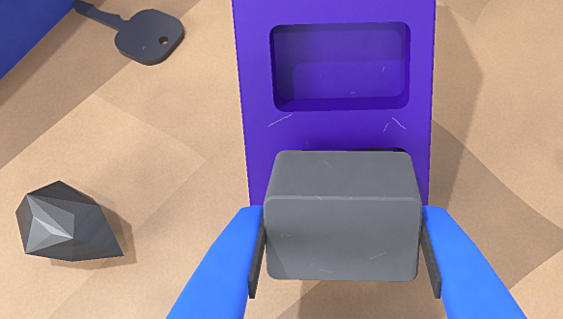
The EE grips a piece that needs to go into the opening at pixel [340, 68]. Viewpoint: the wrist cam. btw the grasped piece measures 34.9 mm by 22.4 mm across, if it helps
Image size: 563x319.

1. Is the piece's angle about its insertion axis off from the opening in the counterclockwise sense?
No.
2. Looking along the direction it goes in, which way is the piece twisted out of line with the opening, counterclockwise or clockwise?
It's twisted 2° clockwise out of line.
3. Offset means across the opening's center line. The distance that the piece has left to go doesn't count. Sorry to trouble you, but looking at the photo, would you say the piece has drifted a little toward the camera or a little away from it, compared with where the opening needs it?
away
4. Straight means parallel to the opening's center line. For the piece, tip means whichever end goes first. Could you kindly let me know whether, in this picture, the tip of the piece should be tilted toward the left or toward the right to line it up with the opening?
The tip should be tilted toward the left.
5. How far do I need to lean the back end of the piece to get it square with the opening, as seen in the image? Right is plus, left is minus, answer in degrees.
2°
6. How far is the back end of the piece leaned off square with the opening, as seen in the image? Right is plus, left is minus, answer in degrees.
-2°
